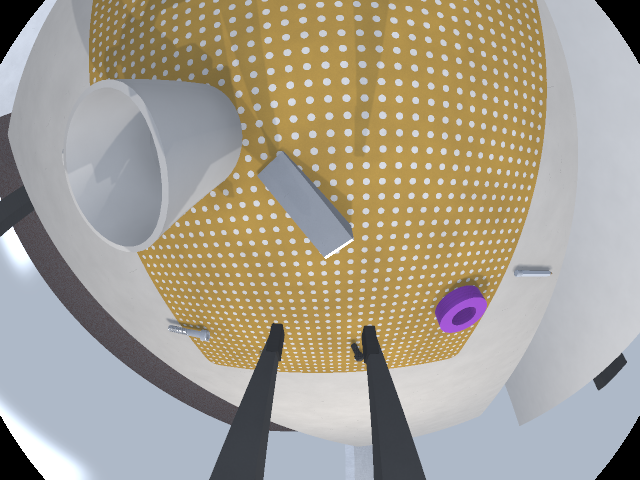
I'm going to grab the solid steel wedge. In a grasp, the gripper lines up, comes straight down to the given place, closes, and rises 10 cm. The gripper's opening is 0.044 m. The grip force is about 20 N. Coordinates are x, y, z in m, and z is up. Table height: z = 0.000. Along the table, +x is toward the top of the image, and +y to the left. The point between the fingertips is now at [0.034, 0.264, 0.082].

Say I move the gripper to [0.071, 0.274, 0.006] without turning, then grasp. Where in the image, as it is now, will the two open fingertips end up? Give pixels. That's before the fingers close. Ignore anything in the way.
[281, 209] and [341, 210]

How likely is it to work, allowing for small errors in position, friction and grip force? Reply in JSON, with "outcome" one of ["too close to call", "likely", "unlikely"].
{"outcome": "too close to call"}
